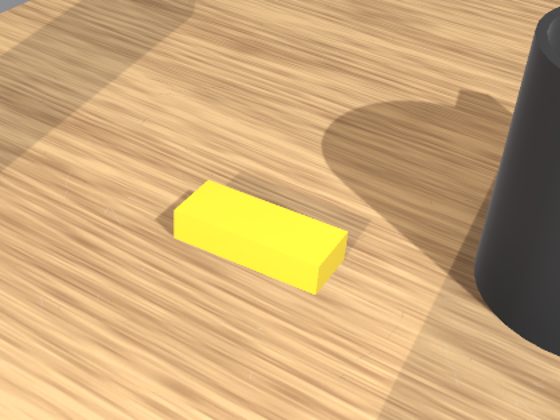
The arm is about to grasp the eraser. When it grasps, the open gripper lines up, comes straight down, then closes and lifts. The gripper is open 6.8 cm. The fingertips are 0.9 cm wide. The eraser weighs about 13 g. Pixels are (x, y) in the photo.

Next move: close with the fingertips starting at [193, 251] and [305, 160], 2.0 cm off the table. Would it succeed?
No.
